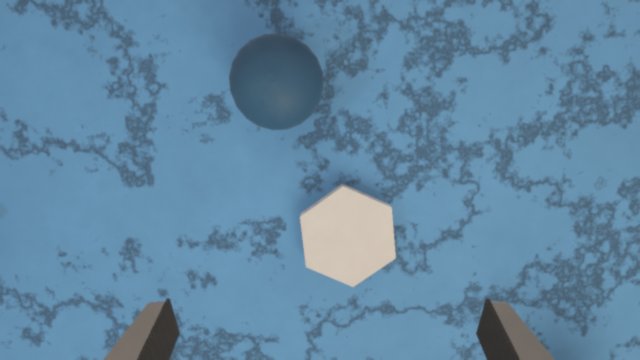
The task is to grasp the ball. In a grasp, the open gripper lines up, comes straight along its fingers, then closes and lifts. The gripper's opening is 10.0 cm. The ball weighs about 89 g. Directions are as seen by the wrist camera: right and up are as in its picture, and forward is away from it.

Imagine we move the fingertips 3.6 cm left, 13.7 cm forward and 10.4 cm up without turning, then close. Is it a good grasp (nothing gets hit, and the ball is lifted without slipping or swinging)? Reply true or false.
true

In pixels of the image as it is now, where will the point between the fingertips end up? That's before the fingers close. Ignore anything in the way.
(270, 94)

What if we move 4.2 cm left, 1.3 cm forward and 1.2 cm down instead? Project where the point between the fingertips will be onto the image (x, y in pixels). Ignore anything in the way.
(210, 335)

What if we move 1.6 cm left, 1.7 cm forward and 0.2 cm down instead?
(283, 305)
